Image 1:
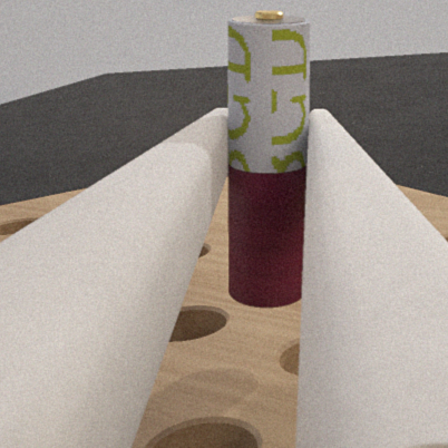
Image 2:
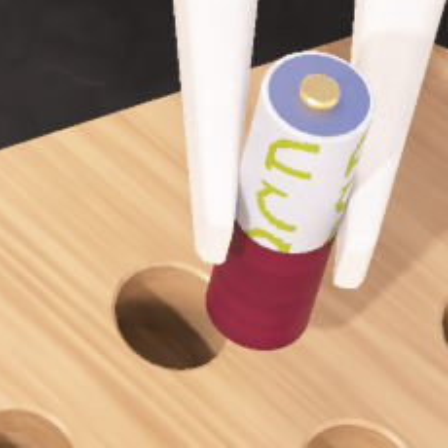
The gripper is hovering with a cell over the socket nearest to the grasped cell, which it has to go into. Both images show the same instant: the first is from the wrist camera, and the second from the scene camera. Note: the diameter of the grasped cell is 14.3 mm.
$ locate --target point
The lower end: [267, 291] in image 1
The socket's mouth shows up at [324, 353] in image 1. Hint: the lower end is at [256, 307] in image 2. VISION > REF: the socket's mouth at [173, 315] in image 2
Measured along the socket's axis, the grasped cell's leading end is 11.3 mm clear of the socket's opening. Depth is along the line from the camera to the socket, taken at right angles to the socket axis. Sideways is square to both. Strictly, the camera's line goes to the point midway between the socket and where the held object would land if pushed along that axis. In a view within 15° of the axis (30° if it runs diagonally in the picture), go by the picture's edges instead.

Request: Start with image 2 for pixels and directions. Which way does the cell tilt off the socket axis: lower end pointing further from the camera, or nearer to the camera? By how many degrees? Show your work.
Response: If it were straight, the cell would be seen about 32° from end-on
It's seen about 34° from end-on
Its back end leans 34 - 32 = 2° further from the camera, so its lower end points nearer to the camera
Answer: Nearer, 2°

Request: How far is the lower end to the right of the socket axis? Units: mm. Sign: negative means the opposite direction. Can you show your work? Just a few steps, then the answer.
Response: Lower end at [256, 307], socket at [173, 315]
Gap along the axis ≈ 11.3 mm
Pushed straight in, it lands at [237, 344]
Its miss has a component of 71.2 px to the right
Scale that way ≈ 7.3 px/mm
Offset = 71.2 / 7.3 = 9.8 mm
Answer: 9.8

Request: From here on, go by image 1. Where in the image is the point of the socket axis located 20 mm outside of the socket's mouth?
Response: [316, 245]

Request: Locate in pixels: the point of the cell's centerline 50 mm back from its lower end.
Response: [269, 19]

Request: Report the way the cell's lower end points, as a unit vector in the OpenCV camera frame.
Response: [-0.01, 0.99, 0.14]

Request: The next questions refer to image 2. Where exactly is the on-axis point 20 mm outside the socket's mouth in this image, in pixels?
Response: [205, 247]

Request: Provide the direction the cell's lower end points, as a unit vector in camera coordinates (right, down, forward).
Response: [0.01, 0.67, 0.74]

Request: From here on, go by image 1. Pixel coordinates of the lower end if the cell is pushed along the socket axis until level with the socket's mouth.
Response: [272, 351]
